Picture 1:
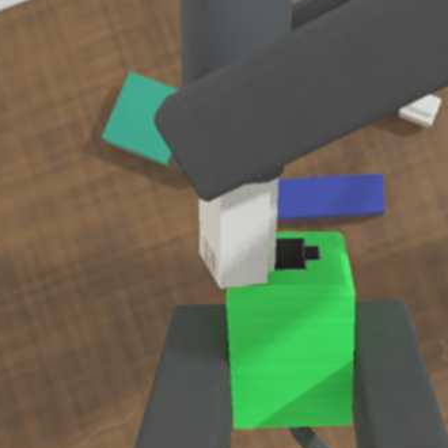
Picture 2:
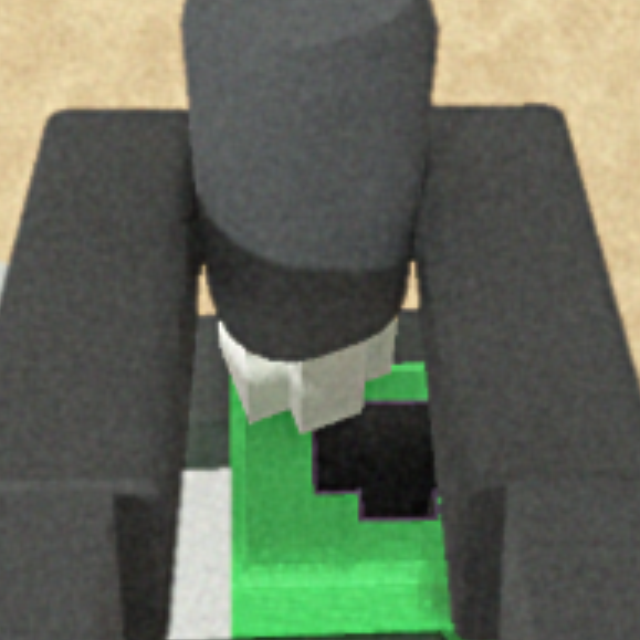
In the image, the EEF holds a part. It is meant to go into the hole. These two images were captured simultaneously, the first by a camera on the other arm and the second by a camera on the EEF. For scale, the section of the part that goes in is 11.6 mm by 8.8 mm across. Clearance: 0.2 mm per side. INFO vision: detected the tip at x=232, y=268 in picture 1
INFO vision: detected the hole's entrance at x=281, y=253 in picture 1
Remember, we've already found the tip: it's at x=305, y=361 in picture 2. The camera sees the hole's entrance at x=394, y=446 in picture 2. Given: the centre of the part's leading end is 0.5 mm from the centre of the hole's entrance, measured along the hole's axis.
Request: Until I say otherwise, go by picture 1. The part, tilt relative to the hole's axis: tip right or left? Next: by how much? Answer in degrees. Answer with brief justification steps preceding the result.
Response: Tip at x=232, y=268
30 mm back along its center line: x=234, y=52
If it were straight, that would be at x=219, y=51
The difference has a component of 15.1 px right
At about 8.04 px/mm, that's 15.1 / 8.04 = 1.9 mm
Its back end leans asin(1.9 / 30) = 4° that way, so its tip points left
Answer: Left, 4°
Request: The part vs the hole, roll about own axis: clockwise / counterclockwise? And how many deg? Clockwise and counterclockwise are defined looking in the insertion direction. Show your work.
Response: Across its tip, its midline runs from x=202, y=272 to x=261, y=265
Matched to the hole, that would run from x=201, y=267 to x=263, y=270
So it's rolled about 19° counterclockwise
Answer: Counterclockwise, 19°
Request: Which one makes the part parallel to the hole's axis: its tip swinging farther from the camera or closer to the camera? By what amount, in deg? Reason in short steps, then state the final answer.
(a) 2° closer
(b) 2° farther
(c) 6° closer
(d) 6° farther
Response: If it were straight, the part would be seen about 66° from end-on
It's seen about 64° from end-on
Its back end leans 66 - 64 = 2° closer to the camera, so its tip points farther from the camera
Answer: a
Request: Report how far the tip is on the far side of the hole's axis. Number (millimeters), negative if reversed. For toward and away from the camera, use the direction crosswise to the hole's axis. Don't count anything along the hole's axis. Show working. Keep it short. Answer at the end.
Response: Picture 1: tip at x=232, y=268, hole at x=281, y=253
Picture 2: tip at x=305, y=361, hole at x=394, y=446
Let g be the gap along the axis, d the offset away from picture 1's camera, and s the offset to the right in picture 1
s ≈ -7.3 mm
In picture 1 it looks -2.1 mm out along the axis: 0.92 g + 0.39 d + 0.01 s = -2.1
In picture 2 it looks -7.9 mm across the axis (right is positive): 0.97 d + 0.26 s = -7.9
Solving: g = 0.4 mm, d = -6.2 mm
Answer: -6.2
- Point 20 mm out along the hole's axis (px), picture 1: x=277, y=122
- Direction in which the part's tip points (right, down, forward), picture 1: [-0.08, 0.88, 0.46]
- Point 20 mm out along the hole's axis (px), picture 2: x=415, y=319
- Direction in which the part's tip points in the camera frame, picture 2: [-0.04, 0.54, 0.84]
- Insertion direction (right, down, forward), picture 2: [-0.06, 0.59, 0.81]
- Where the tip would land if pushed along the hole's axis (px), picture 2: x=305, y=364
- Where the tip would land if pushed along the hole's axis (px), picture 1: x=232, y=272
